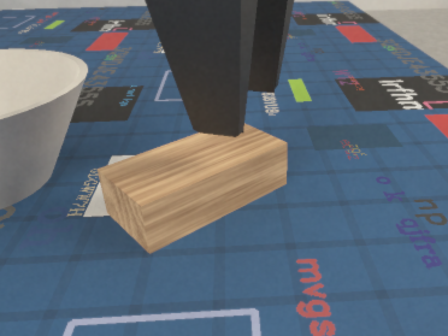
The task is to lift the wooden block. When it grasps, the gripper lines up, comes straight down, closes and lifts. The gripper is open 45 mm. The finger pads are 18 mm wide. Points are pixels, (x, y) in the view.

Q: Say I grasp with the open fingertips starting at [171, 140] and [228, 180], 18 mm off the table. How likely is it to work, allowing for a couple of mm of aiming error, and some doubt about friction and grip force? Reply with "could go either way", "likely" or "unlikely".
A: could go either way
